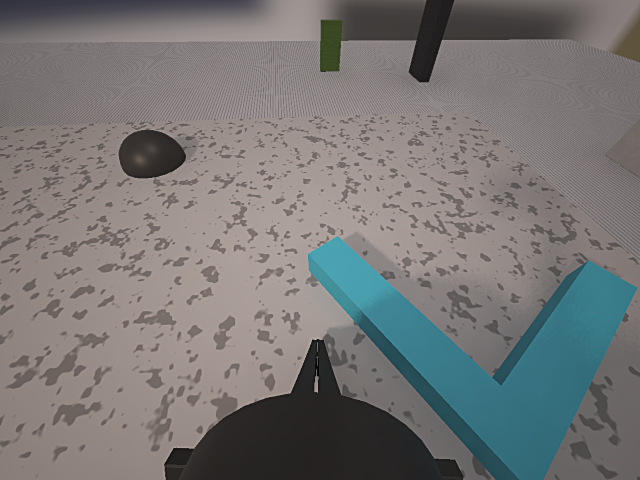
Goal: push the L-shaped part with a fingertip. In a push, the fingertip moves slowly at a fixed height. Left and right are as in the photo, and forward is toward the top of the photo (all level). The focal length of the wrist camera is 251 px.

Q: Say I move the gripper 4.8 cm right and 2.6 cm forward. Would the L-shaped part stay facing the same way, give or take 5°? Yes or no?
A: No

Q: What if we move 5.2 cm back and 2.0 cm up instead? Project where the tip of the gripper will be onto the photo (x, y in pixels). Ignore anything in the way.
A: (317, 466)
